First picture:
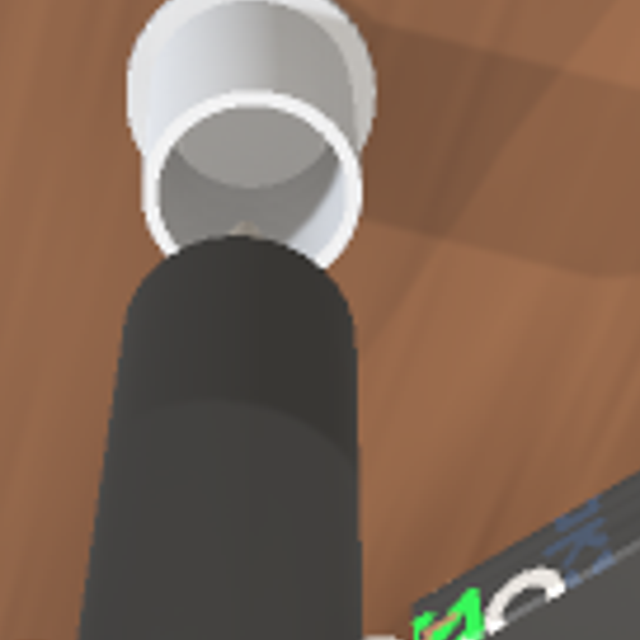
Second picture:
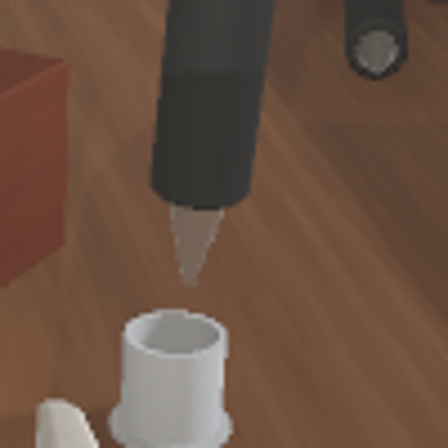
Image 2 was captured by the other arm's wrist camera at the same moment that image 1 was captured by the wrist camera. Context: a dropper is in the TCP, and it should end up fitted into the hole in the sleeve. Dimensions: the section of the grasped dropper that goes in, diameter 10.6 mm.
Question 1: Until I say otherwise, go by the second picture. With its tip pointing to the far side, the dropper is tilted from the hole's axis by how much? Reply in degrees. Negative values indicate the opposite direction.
1.3

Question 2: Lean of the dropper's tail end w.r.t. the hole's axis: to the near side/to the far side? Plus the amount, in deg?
1.3 degrees to the near side

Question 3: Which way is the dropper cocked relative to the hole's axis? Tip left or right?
Left
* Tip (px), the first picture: (245, 234)
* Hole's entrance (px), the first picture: (252, 195)
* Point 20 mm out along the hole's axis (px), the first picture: (254, 321)
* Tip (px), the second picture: (187, 282)
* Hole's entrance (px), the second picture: (175, 333)
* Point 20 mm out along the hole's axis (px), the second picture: (181, 228)
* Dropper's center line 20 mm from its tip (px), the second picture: (200, 174)
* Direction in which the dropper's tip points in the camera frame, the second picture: [-0.04, 0.82, 0.57]
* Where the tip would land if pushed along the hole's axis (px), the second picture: (184, 338)
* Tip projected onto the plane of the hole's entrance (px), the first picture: (245, 169)

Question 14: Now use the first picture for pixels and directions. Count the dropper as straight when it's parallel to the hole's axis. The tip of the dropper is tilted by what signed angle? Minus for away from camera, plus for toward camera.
-2.6°
